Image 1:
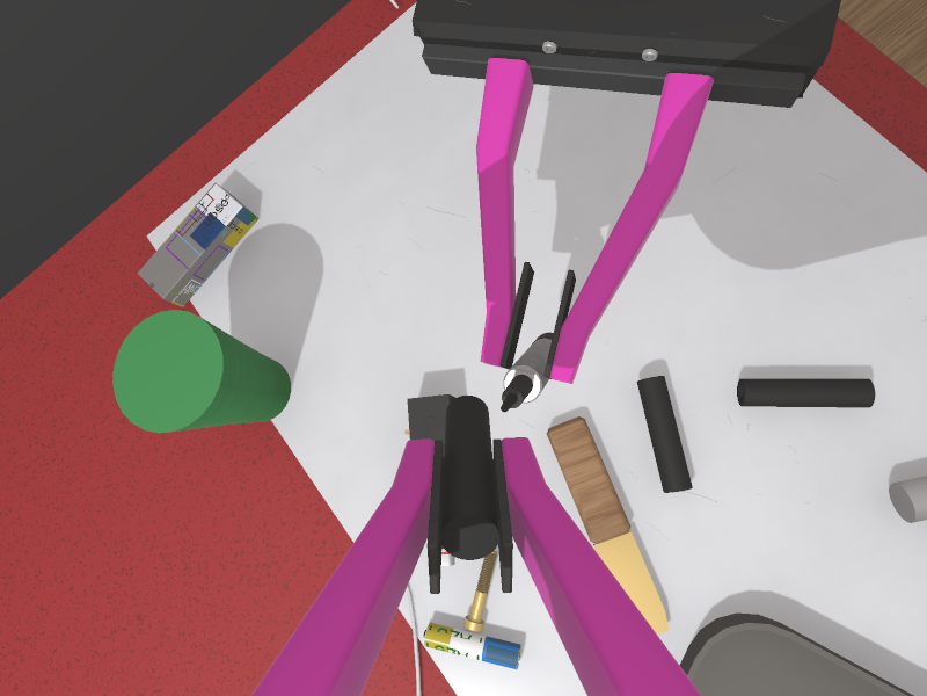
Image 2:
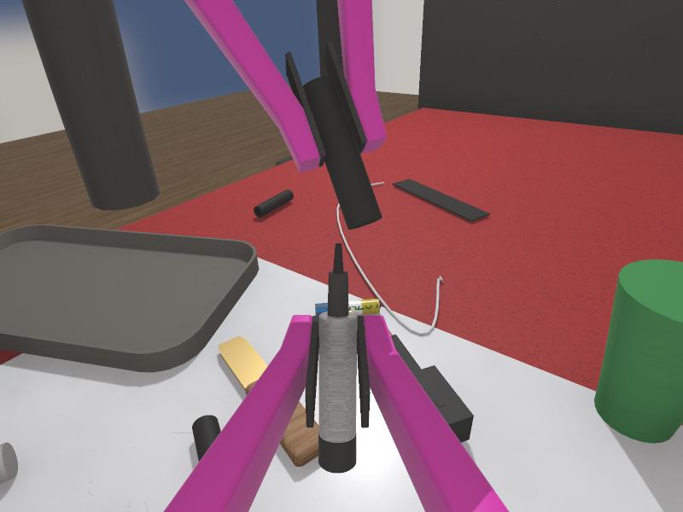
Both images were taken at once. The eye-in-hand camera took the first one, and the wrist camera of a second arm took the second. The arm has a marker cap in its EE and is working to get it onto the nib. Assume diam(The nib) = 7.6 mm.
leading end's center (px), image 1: (467, 413)
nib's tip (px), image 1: (504, 408)
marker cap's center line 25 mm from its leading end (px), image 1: (468, 463)
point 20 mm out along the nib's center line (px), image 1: (486, 432)
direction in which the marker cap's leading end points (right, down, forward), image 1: [0.00, -0.42, 0.91]
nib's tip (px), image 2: (338, 243)
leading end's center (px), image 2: (365, 223)
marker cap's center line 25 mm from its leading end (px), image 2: (342, 157)
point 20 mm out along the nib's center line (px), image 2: (338, 185)
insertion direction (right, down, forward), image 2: [-0.01, 0.99, 0.11]
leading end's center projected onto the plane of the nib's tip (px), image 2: (365, 243)
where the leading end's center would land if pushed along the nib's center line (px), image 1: (474, 406)

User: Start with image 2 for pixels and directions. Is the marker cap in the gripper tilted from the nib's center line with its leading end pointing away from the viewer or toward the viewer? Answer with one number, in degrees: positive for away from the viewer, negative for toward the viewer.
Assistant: -8

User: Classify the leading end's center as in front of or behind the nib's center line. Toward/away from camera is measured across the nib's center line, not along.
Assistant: behind

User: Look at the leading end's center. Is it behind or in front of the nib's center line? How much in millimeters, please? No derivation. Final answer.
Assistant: 1.9 mm behind

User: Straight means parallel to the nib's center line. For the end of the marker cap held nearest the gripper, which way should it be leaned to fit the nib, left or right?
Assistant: right

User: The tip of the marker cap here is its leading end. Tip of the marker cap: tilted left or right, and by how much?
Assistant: Right by 20°

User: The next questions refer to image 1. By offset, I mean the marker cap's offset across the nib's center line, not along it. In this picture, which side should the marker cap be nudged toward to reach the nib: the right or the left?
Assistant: It should be nudged toward the right.

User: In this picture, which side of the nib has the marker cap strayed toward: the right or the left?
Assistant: It has strayed toward the left.
